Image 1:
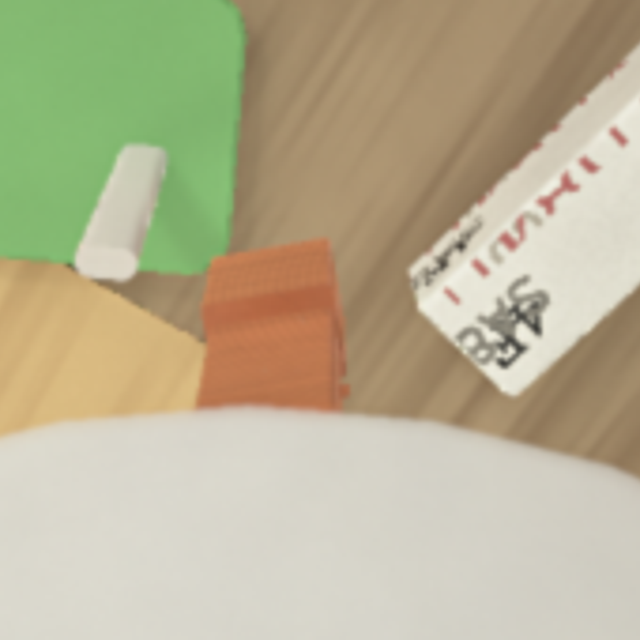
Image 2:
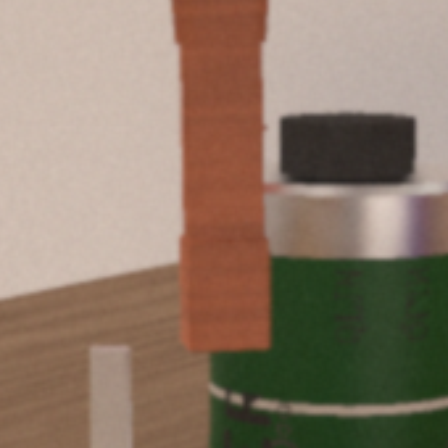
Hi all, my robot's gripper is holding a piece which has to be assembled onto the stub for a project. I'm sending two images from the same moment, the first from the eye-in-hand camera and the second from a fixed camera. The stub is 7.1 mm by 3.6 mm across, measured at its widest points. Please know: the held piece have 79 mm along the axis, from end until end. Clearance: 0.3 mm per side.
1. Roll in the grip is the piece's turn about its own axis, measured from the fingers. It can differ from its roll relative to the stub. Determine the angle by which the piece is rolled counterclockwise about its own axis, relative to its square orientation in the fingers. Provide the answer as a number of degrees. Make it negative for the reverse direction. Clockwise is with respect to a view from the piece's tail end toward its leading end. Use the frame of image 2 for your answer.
11
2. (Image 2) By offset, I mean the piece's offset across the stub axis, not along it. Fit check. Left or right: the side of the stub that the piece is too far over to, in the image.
Right
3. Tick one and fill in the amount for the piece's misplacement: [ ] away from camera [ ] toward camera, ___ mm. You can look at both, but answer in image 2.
Toward camera, 3.7 mm
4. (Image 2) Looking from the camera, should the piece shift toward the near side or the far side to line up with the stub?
Far side
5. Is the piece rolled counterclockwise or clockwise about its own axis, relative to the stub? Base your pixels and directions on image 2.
counterclockwise
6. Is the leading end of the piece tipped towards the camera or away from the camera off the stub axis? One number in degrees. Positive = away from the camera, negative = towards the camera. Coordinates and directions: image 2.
1
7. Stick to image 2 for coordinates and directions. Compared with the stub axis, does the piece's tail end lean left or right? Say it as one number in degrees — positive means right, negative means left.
-1
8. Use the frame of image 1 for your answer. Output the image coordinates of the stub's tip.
[105, 263]
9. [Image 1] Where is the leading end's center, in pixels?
[277, 290]
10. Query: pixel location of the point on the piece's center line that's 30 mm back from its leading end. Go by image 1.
[271, 382]
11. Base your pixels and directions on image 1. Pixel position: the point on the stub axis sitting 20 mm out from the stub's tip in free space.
[86, 315]
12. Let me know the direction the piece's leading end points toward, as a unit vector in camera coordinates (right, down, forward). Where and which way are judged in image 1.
[0.02, -0.45, 0.89]
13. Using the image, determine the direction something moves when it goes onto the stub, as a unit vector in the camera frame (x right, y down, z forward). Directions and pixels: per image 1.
[0.00, -0.44, 0.90]
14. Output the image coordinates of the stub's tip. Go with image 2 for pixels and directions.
[110, 348]
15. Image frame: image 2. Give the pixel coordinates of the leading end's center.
[225, 345]
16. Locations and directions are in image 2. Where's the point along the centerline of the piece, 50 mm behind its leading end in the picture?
[220, 38]
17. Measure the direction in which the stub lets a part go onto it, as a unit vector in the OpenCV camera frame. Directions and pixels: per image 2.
[0.01, 0.96, 0.28]
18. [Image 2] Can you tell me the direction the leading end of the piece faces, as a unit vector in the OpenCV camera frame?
[0.03, 0.96, 0.29]
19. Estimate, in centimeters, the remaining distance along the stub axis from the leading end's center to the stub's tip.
0.12 cm
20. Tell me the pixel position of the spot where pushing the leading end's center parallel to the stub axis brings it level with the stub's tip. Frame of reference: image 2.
[225, 352]
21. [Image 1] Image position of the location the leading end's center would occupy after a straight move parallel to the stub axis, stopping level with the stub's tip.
[277, 287]
